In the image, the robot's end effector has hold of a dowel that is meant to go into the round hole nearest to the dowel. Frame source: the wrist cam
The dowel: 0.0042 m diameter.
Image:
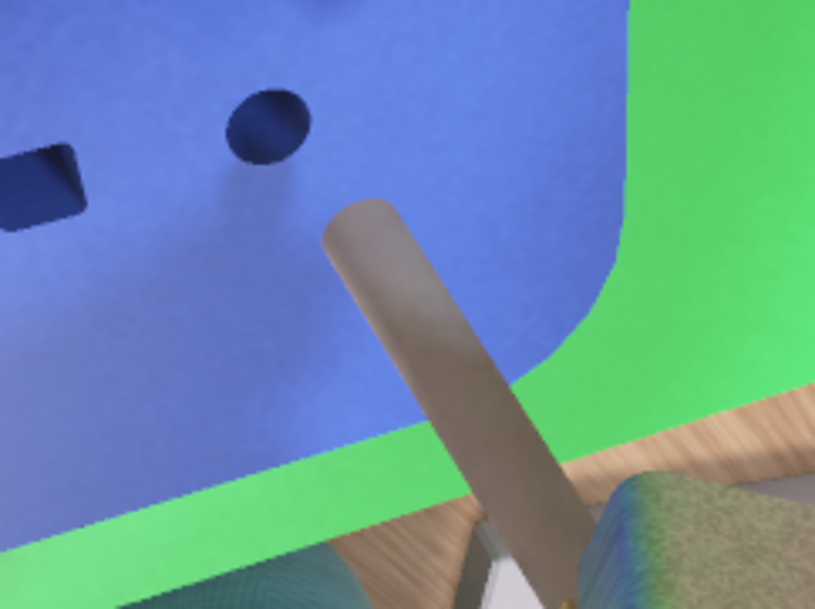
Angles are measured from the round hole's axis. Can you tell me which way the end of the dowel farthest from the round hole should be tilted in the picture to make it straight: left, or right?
Left
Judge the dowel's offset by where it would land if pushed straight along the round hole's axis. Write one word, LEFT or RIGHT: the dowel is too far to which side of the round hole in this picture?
RIGHT
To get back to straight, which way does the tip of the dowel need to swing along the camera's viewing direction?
Away from the camera
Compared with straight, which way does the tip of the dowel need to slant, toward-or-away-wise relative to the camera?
Away from the camera
